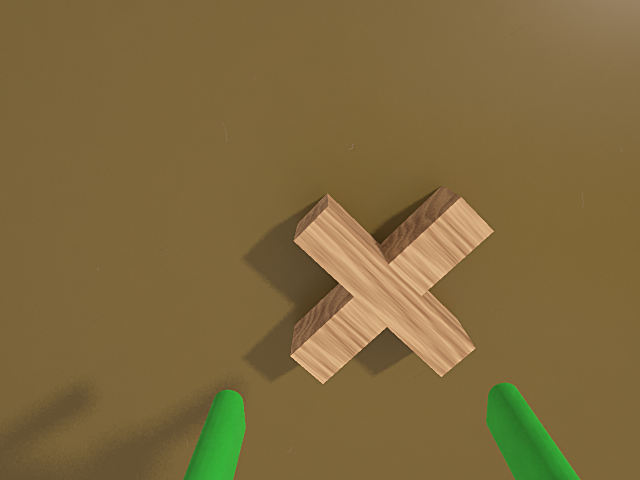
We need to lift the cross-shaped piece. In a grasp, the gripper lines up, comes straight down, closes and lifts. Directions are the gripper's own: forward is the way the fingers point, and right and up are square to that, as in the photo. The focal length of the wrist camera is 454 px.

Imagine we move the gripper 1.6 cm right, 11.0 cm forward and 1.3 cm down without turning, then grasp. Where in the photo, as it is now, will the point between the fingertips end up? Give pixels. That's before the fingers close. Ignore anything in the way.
(376, 303)

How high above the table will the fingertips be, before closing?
0.7 cm

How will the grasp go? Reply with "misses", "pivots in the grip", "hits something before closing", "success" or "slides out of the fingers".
hits something before closing
